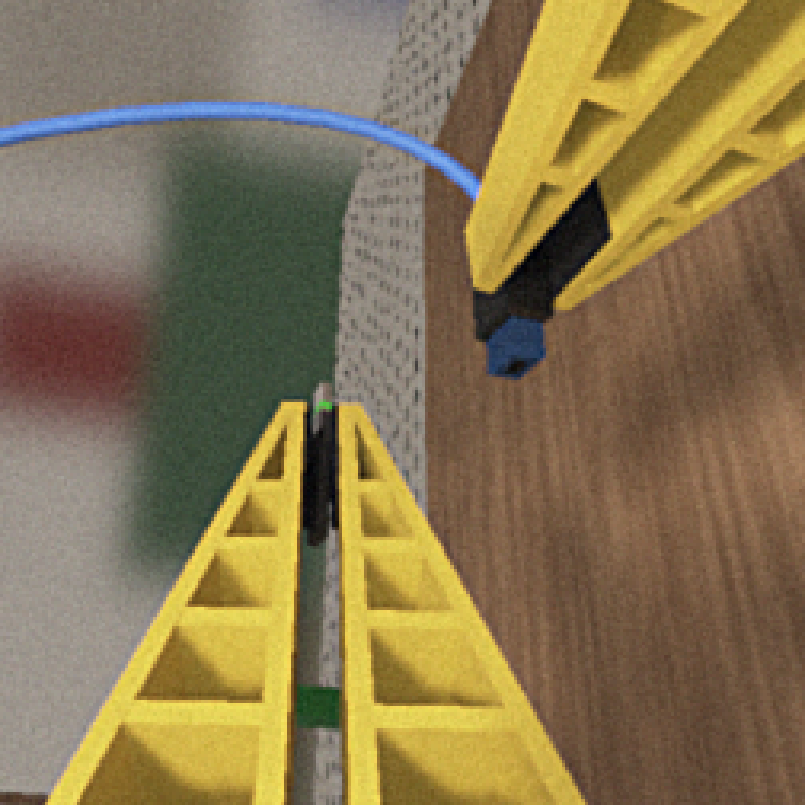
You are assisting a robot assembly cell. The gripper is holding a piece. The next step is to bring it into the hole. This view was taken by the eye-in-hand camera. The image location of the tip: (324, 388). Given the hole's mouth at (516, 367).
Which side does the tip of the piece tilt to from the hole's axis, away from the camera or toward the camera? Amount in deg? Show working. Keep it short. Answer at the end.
Tip at (324, 388)
20 mm back along its center line: (319, 488)
If it were straight, that would be at (321, 489)
The difference has a component of 1.7 px toward the camera
At about 2.06 px/mm, that's 1.7 / 2.06 = 0.8 mm
Its rear end leans asin(0.8 / 20) = 2° that way, so its tip points away from the camera
Final answer: Away, 2 degrees

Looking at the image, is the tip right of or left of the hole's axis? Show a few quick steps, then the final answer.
Tip at (324, 388), hole at (516, 367)
Gap along the axis ≈ 2.7 mm
Pushed straight in, it lands at (324, 375)
Its miss has a component of 191.9 px left
Scale that way ≈ 5.53 px/mm
Offset = 191.9 / 5.53 = 34.7 mm
Final answer: Left

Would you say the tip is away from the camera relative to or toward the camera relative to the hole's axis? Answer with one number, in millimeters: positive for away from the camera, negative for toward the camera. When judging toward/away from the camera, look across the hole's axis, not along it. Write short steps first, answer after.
Tip at (324, 388), hole at (516, 367)
Gap along the axis ≈ 2.7 mm
Pushed straight in, it lands at (324, 375)
Its miss has a component of 0.1 px away from the camera
Scale that way ≈ 2.65 px/mm
Offset = 0.1 / 2.65 = 0.0 mm
Final answer: 0.0

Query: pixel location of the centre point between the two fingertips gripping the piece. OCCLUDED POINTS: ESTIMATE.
(321, 436)

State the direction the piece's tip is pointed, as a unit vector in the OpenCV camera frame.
[0.05, -0.92, 0.39]

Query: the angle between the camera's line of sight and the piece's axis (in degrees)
60 degrees
